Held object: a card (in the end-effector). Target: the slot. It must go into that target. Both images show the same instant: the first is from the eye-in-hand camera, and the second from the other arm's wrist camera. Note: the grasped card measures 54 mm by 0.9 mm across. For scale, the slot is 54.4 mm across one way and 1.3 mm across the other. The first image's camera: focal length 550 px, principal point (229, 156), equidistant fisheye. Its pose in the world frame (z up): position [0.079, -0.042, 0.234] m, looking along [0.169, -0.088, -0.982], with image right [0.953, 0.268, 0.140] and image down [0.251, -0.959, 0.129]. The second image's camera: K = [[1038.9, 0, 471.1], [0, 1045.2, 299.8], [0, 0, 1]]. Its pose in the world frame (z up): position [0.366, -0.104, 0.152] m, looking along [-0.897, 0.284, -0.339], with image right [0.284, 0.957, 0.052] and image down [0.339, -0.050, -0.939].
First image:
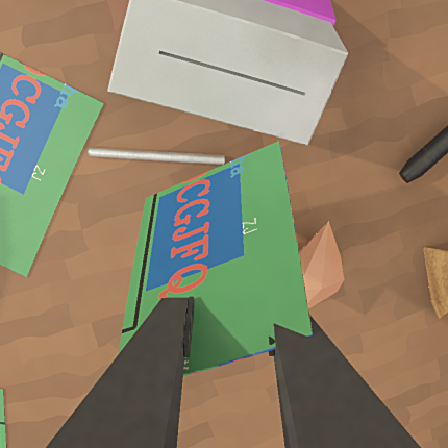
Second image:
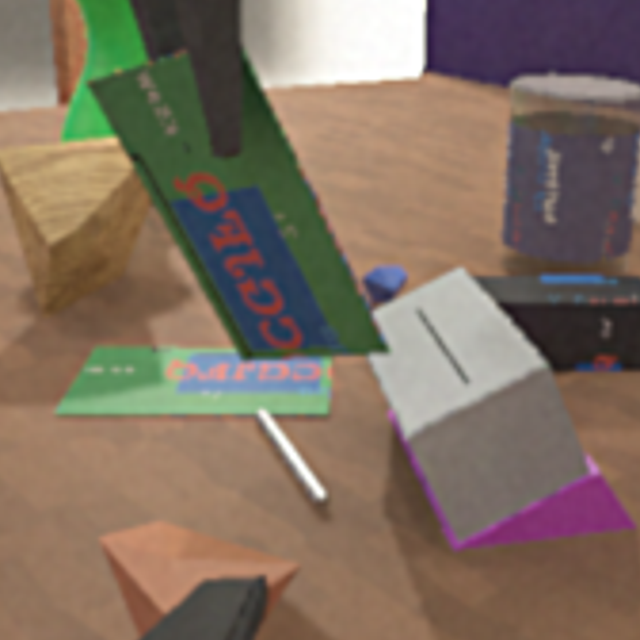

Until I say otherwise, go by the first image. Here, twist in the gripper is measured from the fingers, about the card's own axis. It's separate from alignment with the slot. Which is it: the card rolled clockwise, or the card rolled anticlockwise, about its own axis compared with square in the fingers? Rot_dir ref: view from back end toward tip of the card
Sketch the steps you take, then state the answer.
Across its tip, its midline runs from (149, 197) to (275, 143)
Square in the fingers, that would run from (139, 172) to (281, 170)
So it's rolled about 26° anticlockwise
Answer: anticlockwise

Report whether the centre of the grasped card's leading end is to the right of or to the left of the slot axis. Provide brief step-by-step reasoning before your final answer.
Tip at (210, 171), slot at (233, 73)
Gap along the axis ≈ 14.1 mm
Pushed straight in, it lands at (211, 150)
Its miss has a component of 23.0 px to the left
Scale that way ≈ 2.74 px/mm
Offset = 23.0 / 2.74 = 8.4 mm
Answer: left

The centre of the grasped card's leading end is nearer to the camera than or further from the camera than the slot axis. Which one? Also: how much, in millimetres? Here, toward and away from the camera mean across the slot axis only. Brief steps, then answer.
The first image: tip at (210, 171), slot at (233, 73)
The second image: tip at (313, 357), slot at (440, 343)
Let g be the gap along the axis, d the offset away from the first image's camera, and s the offset to the right in the first image
s ≈ -8.4 mm
In the first image it looks 34.4 mm out along the axis: 0.39 g + 0.92 d + 0.05 s = 34.4
In the second image it looks 10.8 mm out along the axis: 0.89 g - 0.17 d - 0.42 s = 10.8
Solving: g = 14.2 mm, d = 31.8 mm
Answer: 31.8 mm further

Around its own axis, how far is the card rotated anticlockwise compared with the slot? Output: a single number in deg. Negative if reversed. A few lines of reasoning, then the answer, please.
Across its tip, its midline runs from (149, 197) to (275, 143)
Matched to the slot, that would run from (140, 153) to (277, 188)
So it's rolled about 44° anticlockwise
Answer: +44

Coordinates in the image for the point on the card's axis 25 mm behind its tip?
(209, 214)

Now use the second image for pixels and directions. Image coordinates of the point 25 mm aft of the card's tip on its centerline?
(272, 279)

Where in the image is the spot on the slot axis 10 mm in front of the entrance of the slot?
(426, 313)

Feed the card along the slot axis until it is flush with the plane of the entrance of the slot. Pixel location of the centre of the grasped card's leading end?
(335, 399)
